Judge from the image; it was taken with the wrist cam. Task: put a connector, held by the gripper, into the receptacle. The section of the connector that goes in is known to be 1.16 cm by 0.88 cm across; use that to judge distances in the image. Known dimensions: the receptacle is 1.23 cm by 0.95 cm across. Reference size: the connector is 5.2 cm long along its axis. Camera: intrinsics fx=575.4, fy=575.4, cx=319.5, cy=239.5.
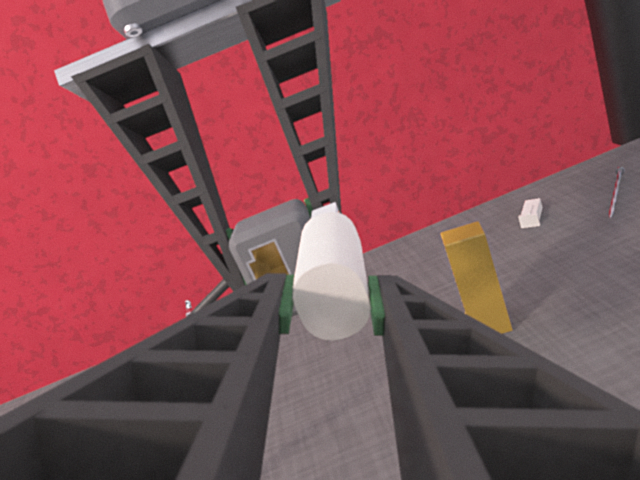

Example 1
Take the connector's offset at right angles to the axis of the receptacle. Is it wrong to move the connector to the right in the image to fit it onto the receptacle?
Yes

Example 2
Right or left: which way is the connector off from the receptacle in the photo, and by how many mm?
Right, 17 mm

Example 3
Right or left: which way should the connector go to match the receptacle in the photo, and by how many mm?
Left, 17 mm

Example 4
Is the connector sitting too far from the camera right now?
No

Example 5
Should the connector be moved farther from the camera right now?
Yes

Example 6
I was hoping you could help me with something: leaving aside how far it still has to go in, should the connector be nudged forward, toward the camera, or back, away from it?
back

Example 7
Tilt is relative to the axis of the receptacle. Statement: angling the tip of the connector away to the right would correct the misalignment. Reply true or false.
false

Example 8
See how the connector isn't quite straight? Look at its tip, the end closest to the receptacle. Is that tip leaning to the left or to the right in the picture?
Right
